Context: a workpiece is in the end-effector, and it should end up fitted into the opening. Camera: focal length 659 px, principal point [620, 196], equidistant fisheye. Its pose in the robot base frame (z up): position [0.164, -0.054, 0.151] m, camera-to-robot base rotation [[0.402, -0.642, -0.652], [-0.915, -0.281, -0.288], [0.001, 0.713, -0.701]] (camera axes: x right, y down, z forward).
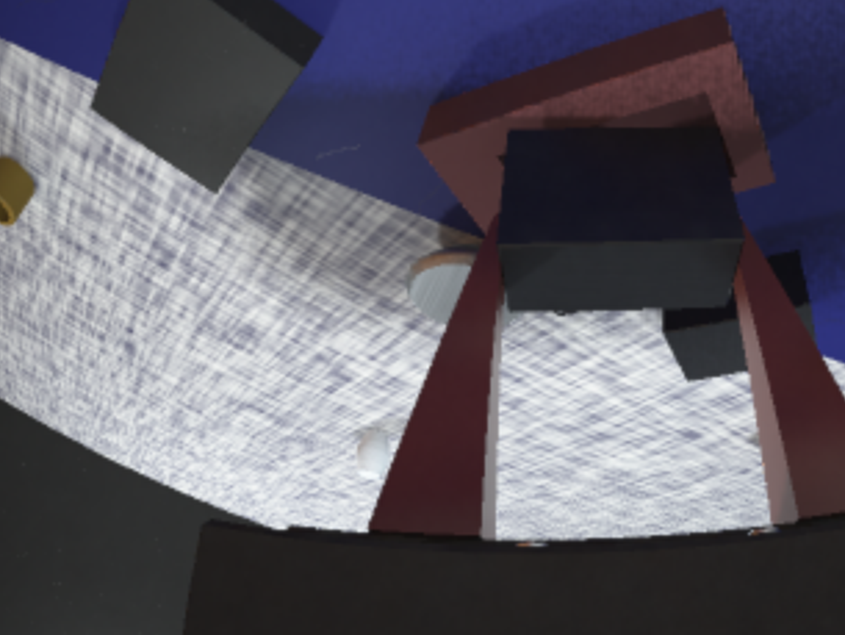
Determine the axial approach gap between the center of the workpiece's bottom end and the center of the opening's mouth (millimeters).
4.8
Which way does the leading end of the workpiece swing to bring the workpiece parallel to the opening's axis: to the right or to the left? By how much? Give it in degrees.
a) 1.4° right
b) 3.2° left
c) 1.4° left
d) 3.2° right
d
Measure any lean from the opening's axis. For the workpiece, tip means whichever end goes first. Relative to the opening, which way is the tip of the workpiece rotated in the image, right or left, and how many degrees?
Left, 3.2 degrees
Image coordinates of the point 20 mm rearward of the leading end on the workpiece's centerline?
[616, 218]
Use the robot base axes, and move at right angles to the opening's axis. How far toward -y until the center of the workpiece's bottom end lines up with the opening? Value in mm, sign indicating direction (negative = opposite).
3.8
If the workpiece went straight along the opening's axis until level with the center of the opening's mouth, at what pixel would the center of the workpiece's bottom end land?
[612, 150]
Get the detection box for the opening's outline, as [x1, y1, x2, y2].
[496, 91, 737, 228]
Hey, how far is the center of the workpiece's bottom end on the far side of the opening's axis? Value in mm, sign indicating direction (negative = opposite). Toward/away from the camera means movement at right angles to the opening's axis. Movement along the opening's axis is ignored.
-5.7
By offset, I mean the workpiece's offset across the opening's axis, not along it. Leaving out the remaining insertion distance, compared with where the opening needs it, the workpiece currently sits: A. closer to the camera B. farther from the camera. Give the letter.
A
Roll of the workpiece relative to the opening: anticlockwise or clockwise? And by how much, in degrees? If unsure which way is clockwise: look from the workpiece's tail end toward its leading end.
22.9° clockwise
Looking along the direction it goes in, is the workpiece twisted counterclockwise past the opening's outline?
No.
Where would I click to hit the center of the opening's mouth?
[618, 166]
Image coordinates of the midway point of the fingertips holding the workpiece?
[616, 216]
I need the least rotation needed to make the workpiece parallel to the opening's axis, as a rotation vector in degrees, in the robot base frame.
[-3, -2, 0]
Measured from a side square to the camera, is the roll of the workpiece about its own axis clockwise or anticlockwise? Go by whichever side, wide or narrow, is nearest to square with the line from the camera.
Clockwise
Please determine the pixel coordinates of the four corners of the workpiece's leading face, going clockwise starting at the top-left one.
[510, 129], [714, 127], [703, 193], [517, 196]
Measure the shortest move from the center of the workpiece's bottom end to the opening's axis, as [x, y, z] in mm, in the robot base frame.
[-4.6, -3.8, 0.0]
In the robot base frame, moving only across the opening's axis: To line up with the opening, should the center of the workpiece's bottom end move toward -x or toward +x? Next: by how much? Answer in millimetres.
4.6 mm -x
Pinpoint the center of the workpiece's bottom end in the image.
[612, 162]
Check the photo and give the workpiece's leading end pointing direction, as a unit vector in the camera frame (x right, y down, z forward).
[-0.06, -0.71, 0.70]
